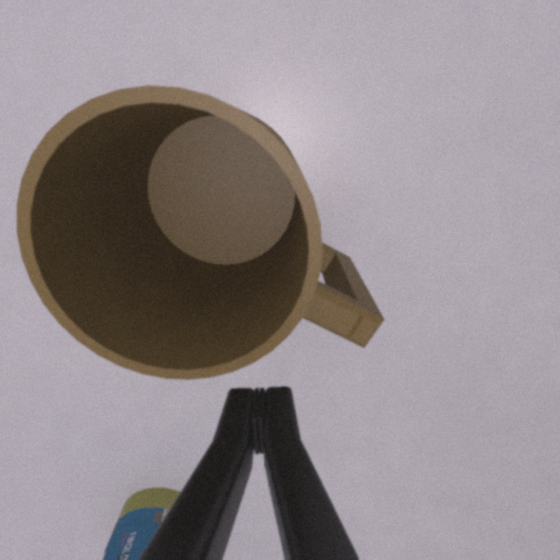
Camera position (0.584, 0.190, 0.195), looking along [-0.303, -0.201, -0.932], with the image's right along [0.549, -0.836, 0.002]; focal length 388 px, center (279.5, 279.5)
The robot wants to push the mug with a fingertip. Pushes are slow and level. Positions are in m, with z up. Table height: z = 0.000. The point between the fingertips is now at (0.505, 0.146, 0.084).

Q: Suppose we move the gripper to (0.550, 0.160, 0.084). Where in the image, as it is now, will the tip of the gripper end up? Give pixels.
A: (301, 282)

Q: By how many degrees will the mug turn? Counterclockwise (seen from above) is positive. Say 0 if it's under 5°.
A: 22

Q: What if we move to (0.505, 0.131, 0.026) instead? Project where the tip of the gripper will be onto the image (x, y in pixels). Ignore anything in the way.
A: (292, 341)

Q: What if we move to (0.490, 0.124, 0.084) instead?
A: (290, 458)

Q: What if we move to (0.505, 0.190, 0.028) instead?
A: (187, 282)

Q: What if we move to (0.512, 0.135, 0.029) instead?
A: (295, 329)

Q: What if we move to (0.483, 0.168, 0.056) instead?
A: (193, 372)

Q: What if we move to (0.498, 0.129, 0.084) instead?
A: (291, 436)

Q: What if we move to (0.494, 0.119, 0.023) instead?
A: (299, 364)

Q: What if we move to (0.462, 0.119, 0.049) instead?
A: (265, 442)
